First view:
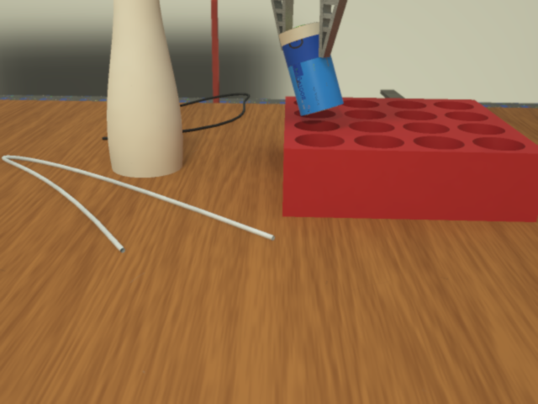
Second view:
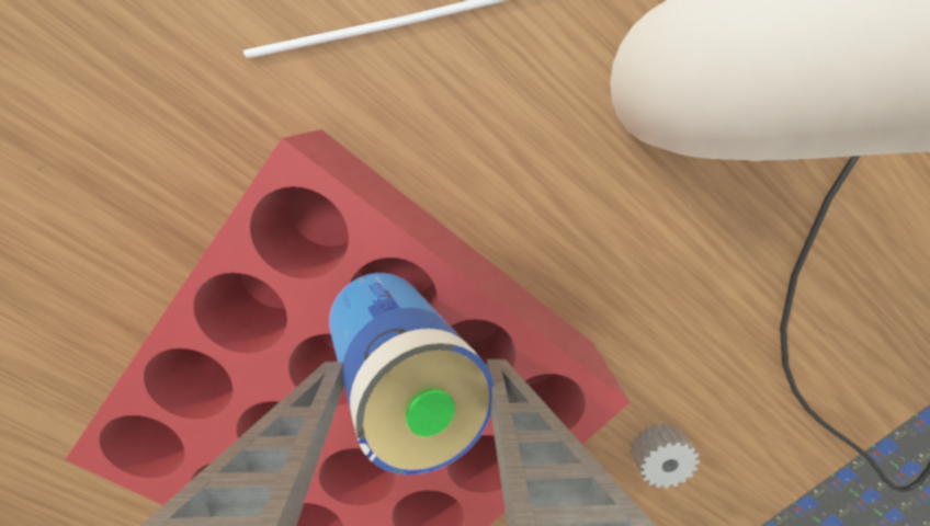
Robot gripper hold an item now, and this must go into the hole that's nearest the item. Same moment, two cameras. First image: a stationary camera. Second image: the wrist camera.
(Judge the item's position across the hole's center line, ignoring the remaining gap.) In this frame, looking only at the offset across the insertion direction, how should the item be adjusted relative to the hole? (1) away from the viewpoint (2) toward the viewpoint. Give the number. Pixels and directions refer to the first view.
1
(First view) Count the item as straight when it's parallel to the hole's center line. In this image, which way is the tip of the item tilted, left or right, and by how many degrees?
Right, 18 degrees
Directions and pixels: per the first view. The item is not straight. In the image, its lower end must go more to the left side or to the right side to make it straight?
left
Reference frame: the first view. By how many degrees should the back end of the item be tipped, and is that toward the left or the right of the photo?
18°, toward the right.
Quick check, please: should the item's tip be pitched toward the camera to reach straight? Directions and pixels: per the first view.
No
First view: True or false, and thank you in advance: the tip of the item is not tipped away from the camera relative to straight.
True
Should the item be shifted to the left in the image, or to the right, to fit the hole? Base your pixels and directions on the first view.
It should be shifted to the left.
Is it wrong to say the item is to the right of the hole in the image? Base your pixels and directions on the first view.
No
